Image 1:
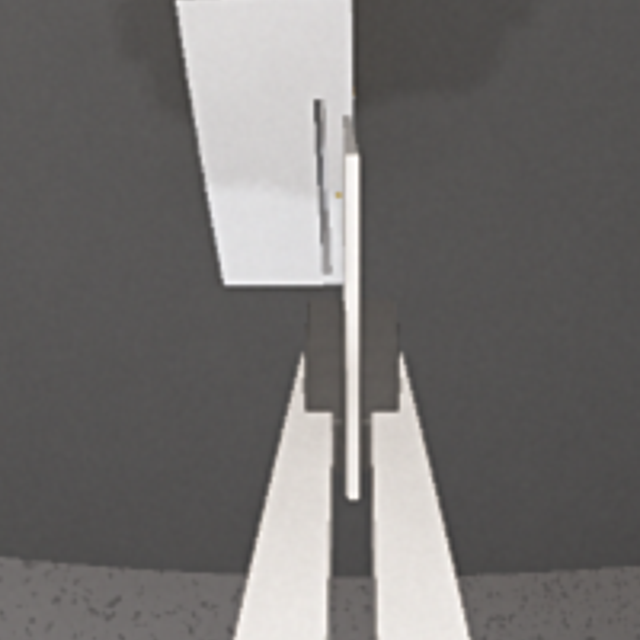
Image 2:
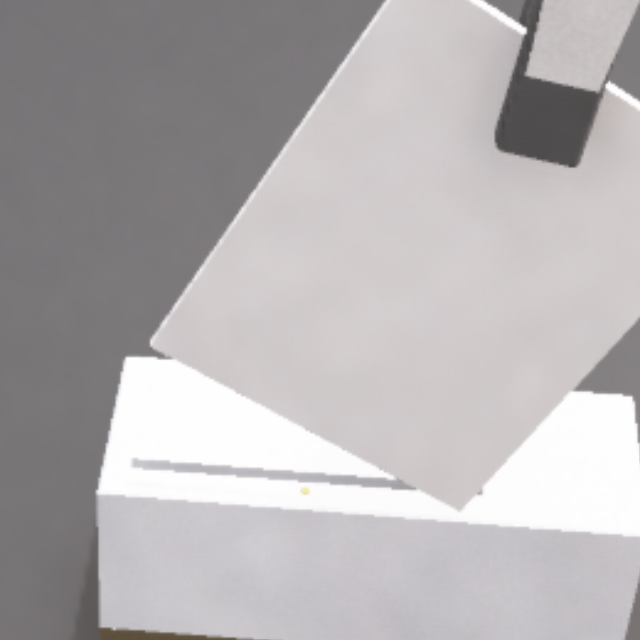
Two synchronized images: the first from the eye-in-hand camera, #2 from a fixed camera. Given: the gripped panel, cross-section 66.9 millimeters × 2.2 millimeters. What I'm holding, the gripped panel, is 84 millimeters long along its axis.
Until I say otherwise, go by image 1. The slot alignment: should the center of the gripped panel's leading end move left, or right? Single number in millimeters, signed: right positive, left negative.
-7.1
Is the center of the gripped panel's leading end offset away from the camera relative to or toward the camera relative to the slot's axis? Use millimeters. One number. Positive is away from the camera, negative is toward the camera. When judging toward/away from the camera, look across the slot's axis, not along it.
-0.3
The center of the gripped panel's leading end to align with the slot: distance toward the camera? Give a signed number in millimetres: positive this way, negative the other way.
-0.3
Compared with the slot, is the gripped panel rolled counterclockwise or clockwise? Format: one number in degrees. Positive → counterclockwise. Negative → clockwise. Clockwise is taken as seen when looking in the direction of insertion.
-1
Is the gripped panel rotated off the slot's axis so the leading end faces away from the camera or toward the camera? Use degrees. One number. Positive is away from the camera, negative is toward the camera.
+28
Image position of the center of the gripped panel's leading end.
(346, 232)
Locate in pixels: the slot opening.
(323, 194)
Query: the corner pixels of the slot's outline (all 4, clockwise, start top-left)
(313, 99), (325, 98), (332, 274), (322, 274)
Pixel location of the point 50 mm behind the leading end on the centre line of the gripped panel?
(349, 284)
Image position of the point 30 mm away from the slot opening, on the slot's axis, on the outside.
(320, 264)
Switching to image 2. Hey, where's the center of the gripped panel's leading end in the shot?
(309, 429)
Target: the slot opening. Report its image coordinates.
(306, 477)
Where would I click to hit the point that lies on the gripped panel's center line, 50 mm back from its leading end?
(467, 233)
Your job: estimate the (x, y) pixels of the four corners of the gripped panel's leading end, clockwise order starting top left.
(154, 341), (456, 504), (456, 511), (152, 349)
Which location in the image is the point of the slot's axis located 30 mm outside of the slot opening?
(316, 347)
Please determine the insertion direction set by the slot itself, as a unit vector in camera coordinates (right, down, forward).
[-0.06, 0.72, 0.70]
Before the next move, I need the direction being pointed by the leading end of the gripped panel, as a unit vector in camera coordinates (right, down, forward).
[-0.52, 0.58, 0.63]
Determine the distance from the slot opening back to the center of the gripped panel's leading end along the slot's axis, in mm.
16.8 mm
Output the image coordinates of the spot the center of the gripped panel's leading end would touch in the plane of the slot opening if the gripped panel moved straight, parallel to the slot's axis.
(304, 500)
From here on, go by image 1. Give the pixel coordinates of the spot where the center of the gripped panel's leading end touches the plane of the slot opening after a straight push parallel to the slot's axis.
(347, 194)
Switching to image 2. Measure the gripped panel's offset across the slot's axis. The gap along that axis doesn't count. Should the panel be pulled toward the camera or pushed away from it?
pushed
